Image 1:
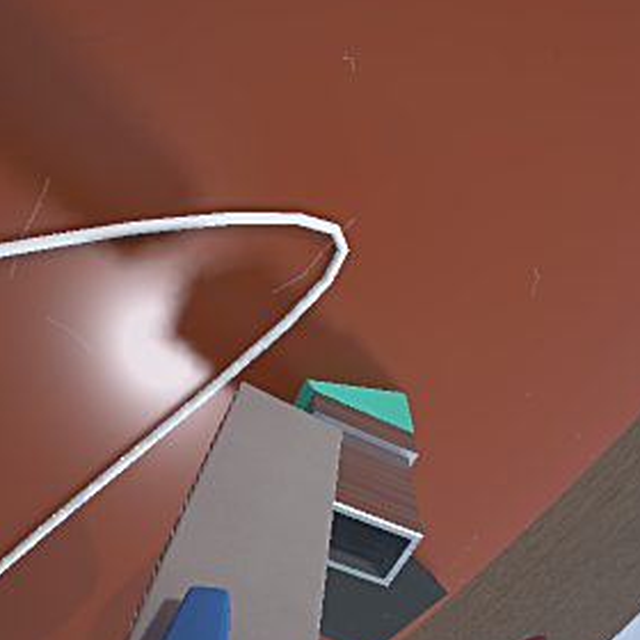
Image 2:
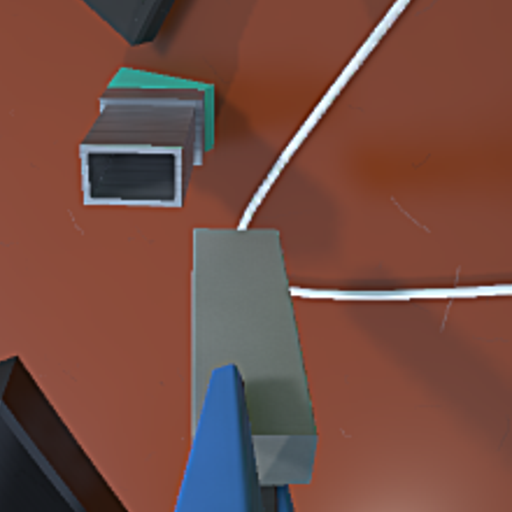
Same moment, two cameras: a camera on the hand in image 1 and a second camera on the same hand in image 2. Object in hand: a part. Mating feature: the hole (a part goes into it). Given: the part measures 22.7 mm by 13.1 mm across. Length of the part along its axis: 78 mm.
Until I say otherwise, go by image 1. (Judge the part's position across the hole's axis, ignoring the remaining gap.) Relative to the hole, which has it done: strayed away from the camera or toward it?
toward
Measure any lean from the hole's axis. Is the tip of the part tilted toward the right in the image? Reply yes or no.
yes
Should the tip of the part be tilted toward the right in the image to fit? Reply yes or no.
no
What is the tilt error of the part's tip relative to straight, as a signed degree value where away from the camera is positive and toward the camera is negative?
+2°
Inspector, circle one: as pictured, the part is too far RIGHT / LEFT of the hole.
Left
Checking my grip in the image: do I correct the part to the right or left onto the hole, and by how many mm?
Right, 16.2 mm
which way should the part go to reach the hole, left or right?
right
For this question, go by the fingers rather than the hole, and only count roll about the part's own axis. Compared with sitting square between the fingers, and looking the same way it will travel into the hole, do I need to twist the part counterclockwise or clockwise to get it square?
counterclockwise
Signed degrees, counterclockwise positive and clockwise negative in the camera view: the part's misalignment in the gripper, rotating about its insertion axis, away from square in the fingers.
-24°
